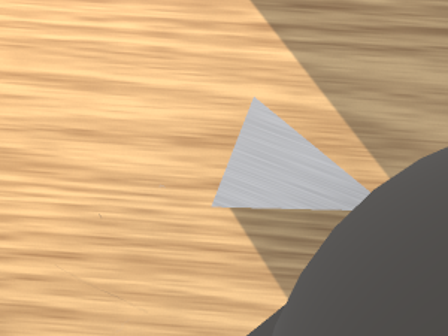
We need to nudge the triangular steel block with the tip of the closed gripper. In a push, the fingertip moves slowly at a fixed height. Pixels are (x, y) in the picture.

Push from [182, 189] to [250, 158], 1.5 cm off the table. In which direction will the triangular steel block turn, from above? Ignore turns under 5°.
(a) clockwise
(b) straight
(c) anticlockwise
a
